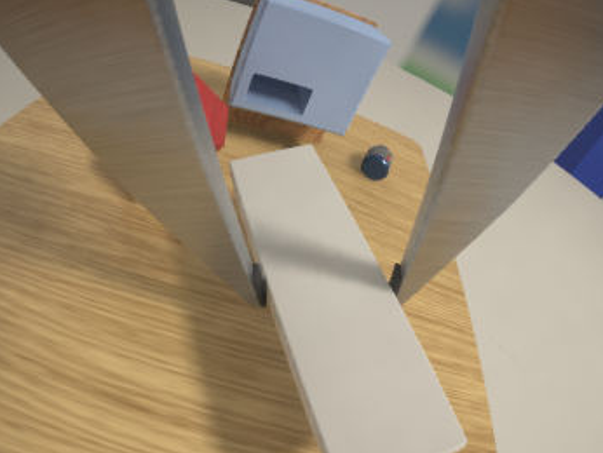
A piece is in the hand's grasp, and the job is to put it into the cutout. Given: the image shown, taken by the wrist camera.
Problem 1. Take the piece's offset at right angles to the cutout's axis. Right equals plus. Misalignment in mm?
-8 mm
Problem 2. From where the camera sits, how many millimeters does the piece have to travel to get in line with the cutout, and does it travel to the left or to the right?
8 mm, to the right
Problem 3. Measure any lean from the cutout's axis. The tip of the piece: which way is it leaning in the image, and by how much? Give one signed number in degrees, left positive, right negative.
11°
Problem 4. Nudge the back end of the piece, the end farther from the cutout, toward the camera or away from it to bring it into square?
Toward the camera
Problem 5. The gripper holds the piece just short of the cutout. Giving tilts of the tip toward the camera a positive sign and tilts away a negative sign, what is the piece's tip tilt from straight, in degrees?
+6°
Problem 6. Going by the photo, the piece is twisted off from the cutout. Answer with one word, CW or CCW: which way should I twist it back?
CW
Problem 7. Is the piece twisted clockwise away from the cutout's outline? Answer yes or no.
No
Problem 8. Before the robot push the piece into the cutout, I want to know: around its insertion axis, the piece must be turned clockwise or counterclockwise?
Clockwise
